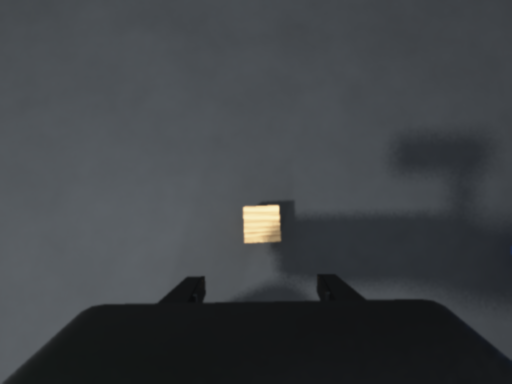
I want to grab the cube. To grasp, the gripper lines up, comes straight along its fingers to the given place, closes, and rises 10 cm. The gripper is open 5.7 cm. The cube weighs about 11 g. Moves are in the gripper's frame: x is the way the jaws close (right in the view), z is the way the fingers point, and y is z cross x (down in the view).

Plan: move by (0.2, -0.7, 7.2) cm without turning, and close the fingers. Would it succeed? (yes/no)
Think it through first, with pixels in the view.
Open fingertips: (226, 230) and (299, 229)
Their height above the table: 1.6 cm
Way in: clear.
The fingers overlap it by 1.3 cm from their tips.
Width at the pads: 2.6 cm
Once gripped, the pads press on it head-on.
Weight: about 11 g
Center of mass: (261, 225)
The pads can hold that.
Answer: yes
